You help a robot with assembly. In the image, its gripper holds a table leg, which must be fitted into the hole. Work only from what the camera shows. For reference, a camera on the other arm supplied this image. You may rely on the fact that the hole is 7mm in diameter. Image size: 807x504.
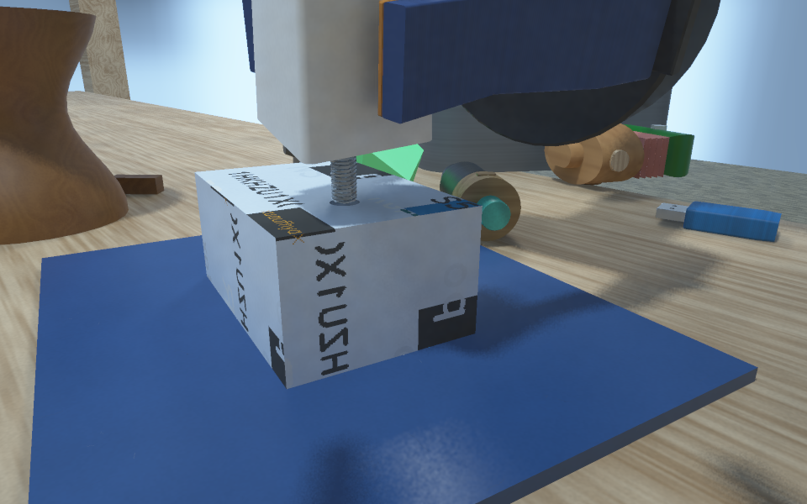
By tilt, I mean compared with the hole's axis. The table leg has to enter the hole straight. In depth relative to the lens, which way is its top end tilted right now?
Toward the lens

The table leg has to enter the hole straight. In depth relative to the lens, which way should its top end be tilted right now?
Away from the lens

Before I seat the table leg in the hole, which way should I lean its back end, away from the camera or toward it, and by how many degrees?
Away from the camera, by 14 degrees.
